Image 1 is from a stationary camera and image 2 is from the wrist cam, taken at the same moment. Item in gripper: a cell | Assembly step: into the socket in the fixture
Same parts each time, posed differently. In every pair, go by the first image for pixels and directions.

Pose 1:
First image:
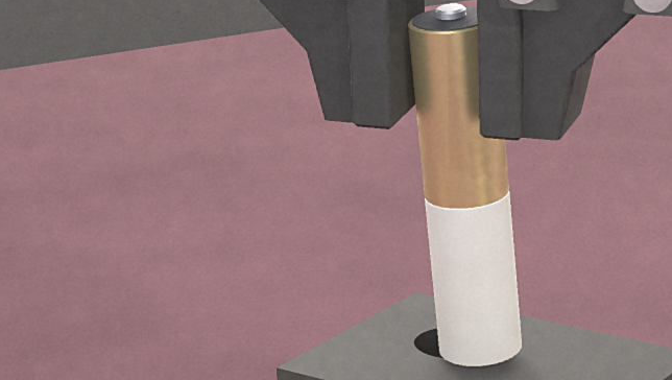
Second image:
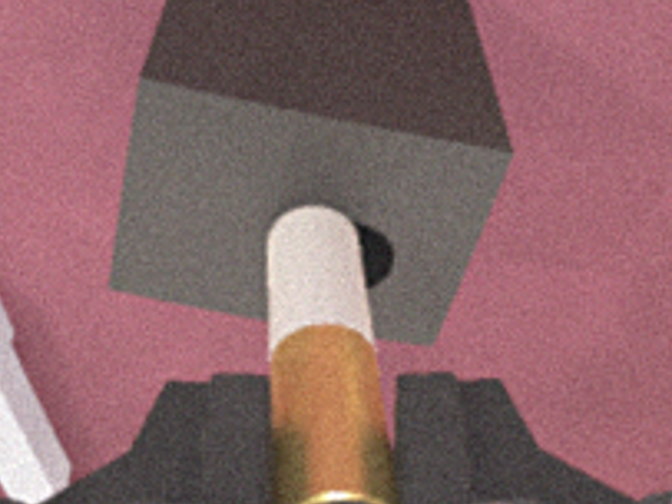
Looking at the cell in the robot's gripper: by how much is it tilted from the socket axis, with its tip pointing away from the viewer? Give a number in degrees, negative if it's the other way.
+4
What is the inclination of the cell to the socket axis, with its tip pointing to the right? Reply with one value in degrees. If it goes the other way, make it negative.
+5
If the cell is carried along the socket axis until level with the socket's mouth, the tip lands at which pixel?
(480, 355)

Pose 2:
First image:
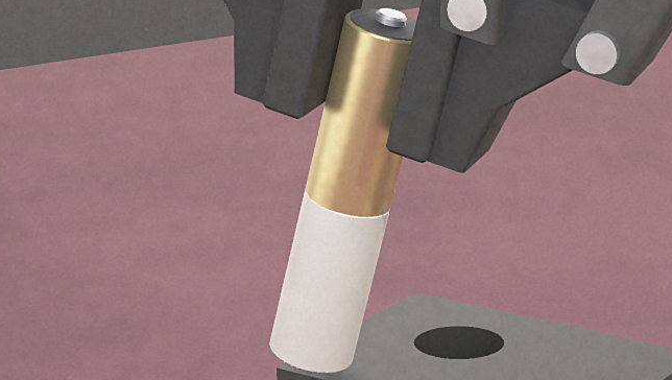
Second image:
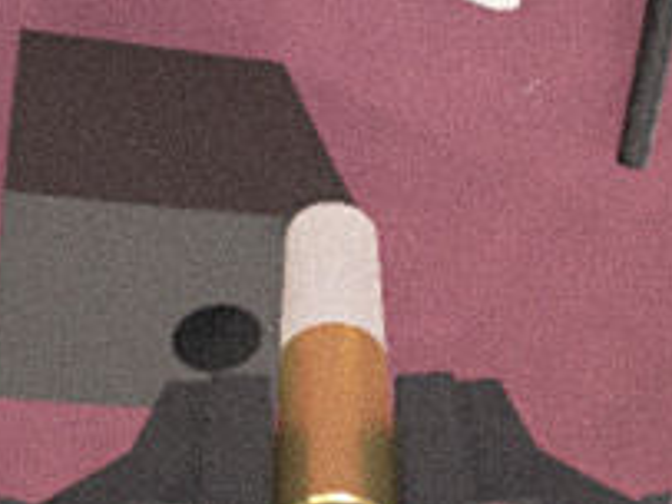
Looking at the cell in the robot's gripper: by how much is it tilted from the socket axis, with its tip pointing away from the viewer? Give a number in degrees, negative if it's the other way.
+6
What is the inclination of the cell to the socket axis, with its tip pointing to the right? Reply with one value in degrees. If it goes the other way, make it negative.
-13
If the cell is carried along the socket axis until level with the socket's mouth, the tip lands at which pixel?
(311, 372)

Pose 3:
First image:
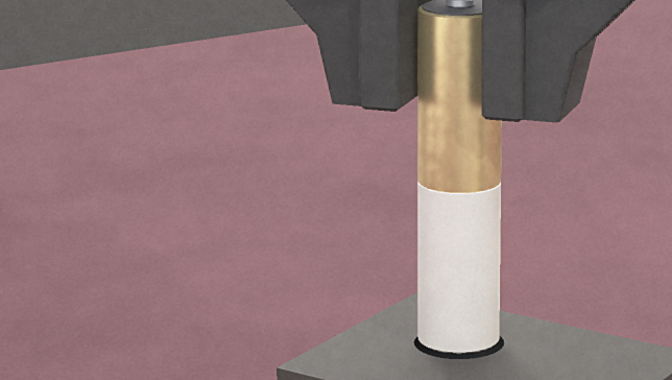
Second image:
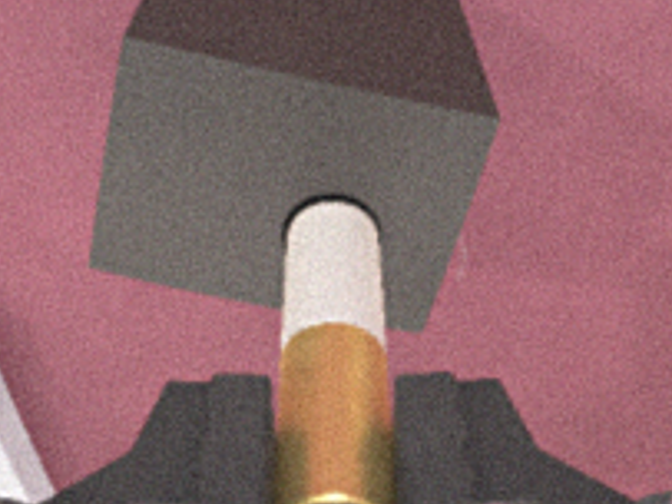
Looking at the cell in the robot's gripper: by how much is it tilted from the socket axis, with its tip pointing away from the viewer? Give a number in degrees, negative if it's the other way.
0
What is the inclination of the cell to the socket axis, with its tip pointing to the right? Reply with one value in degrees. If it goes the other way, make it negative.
0
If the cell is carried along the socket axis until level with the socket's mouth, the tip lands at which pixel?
(458, 341)

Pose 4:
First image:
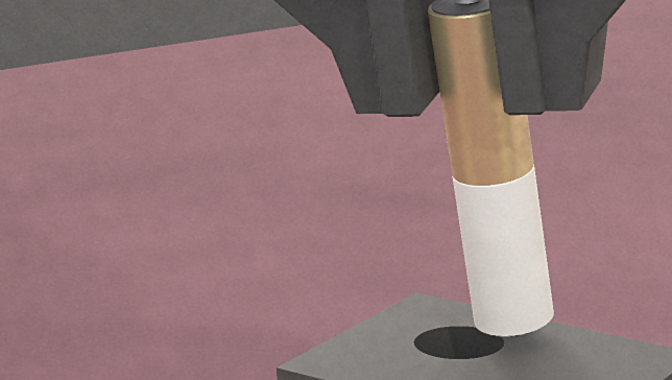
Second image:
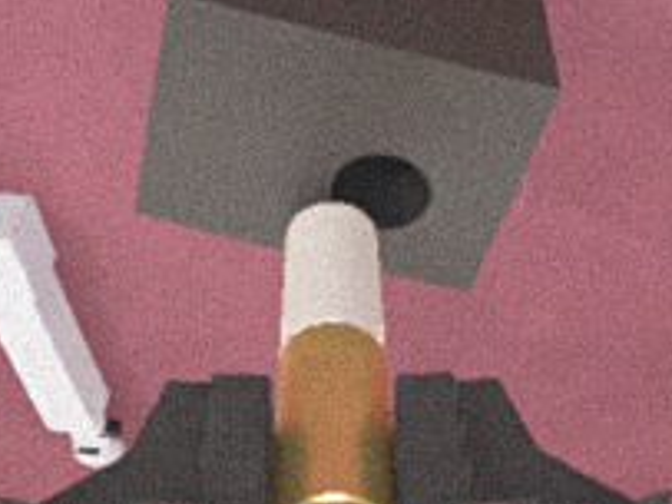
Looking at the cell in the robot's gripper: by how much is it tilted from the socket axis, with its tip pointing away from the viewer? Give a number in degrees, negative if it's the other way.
+6
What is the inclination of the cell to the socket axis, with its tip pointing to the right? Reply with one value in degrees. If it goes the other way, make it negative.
+8
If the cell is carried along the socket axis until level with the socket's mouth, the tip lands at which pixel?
(514, 331)

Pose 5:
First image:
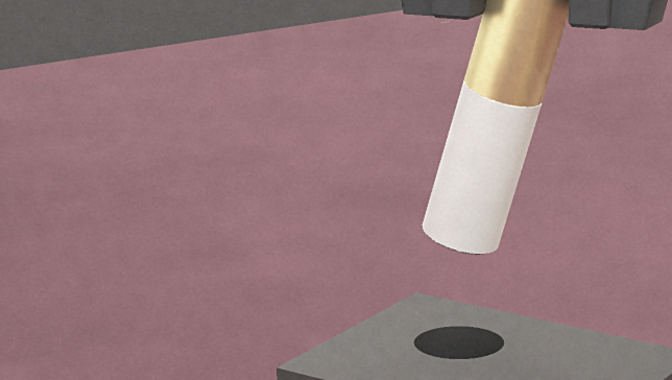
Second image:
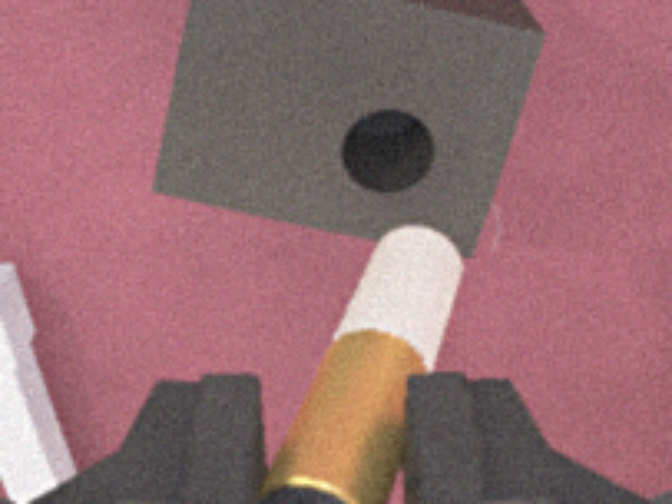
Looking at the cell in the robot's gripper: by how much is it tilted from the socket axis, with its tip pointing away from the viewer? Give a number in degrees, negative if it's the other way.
+5
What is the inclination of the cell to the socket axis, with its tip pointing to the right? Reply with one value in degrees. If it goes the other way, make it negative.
-15
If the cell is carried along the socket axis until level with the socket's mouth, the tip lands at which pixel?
(459, 314)

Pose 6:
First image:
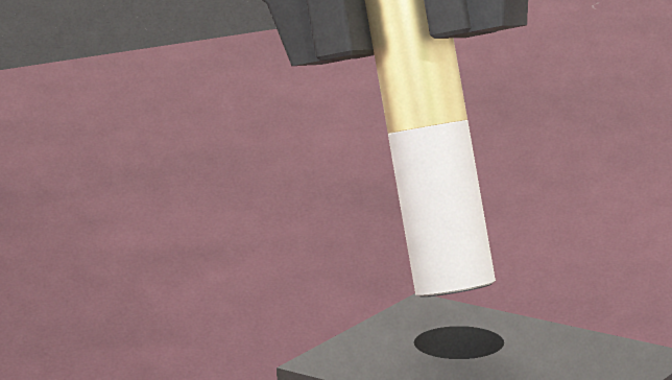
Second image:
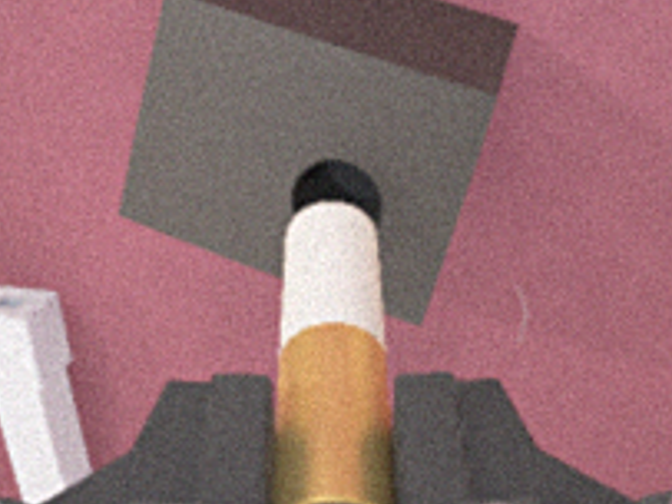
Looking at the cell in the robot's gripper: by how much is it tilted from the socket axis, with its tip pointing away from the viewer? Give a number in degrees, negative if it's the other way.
-16
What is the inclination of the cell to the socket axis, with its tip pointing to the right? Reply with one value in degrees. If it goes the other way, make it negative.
+10
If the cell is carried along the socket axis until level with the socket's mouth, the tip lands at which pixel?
(455, 336)
